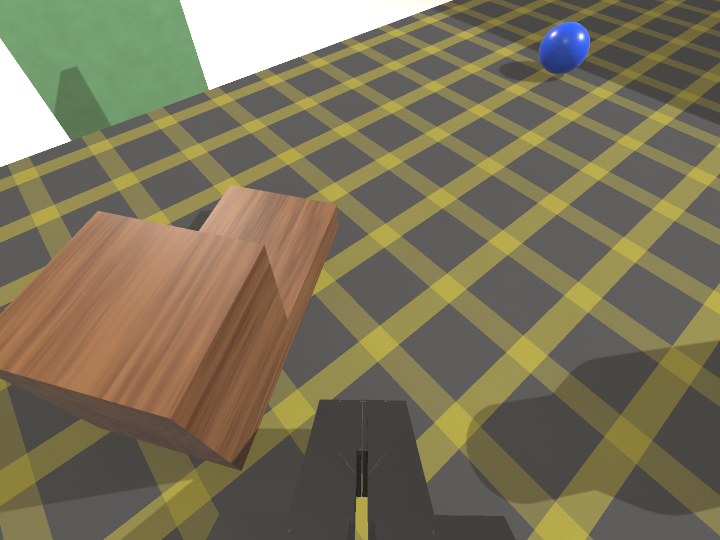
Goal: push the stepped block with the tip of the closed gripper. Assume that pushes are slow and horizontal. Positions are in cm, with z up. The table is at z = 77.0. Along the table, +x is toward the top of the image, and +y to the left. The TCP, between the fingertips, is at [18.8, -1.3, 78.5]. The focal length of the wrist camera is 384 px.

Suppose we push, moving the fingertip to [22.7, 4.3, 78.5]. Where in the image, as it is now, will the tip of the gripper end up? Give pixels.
[212, 311]

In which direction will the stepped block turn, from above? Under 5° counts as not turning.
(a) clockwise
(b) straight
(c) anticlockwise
c

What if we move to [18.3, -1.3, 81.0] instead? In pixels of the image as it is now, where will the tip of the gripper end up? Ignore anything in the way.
[362, 411]

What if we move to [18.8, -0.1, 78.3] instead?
[324, 420]
